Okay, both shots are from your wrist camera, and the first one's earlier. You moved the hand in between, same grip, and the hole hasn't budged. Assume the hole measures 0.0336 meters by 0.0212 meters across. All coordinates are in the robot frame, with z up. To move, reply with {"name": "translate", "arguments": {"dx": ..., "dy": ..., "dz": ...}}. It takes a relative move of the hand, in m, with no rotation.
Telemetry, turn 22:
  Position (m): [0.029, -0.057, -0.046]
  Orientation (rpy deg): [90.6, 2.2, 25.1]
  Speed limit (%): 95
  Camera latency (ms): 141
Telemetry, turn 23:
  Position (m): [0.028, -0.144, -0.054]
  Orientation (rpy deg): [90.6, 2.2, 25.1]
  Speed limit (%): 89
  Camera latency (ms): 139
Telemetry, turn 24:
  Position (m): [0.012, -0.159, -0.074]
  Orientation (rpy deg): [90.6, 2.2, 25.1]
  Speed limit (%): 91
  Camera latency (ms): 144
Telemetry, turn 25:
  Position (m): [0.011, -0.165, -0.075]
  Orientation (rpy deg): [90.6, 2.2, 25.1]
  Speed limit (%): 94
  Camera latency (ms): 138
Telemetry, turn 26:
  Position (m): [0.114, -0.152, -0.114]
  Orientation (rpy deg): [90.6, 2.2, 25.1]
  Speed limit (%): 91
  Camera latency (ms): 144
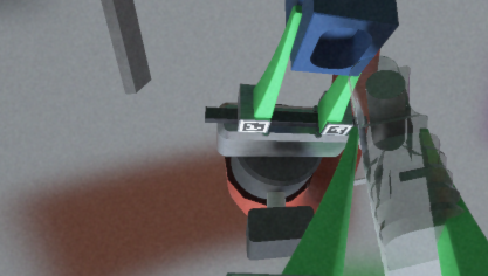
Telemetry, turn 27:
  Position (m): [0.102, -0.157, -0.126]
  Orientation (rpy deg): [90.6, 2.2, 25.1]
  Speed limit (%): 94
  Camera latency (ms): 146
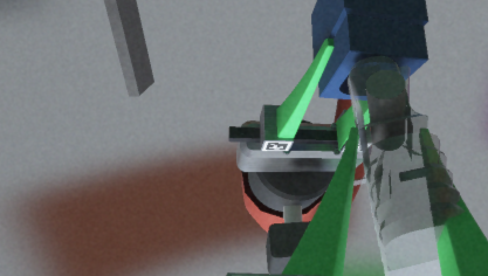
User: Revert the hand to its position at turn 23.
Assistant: {"name": "translate", "arguments": {"dx": -0.074, "dy": 0.013, "dz": 0.072}}
